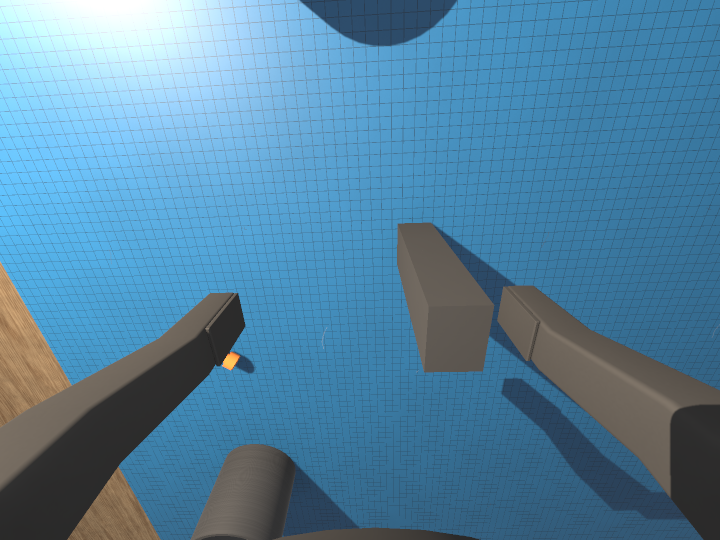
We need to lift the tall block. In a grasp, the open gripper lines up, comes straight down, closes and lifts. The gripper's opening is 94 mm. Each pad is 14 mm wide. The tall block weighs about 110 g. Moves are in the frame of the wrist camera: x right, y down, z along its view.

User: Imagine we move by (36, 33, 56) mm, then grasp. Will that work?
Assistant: No.

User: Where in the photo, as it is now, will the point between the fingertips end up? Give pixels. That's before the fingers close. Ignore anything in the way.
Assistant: (430, 354)

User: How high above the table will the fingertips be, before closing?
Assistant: 102 mm
